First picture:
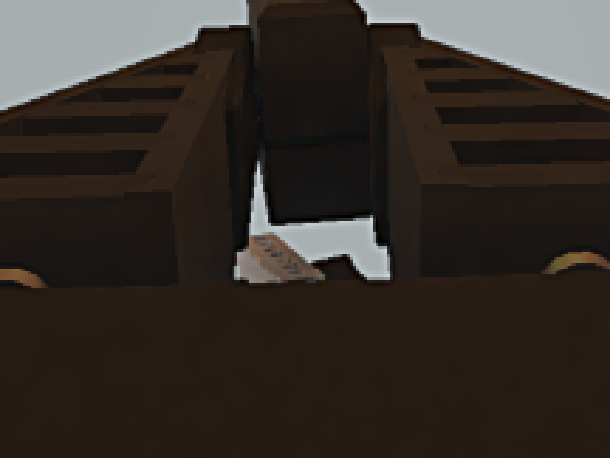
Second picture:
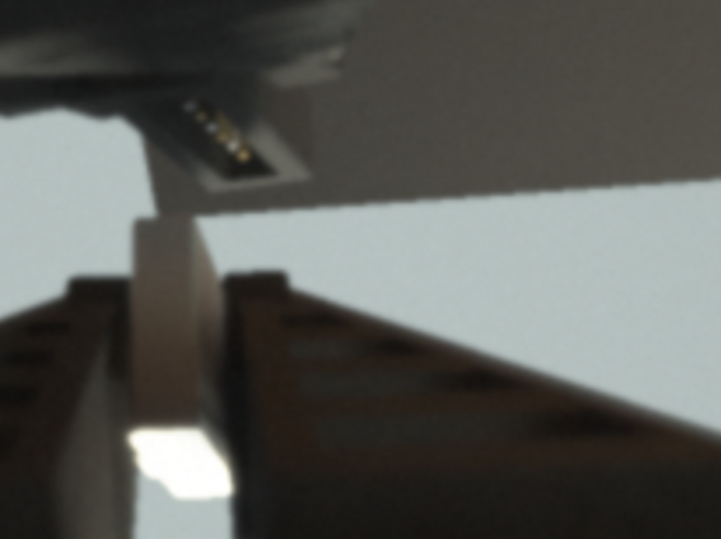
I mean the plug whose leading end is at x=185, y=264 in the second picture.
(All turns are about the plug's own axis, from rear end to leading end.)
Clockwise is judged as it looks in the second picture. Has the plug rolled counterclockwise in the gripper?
yes

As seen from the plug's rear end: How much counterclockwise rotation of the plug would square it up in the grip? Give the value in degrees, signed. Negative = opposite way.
-8
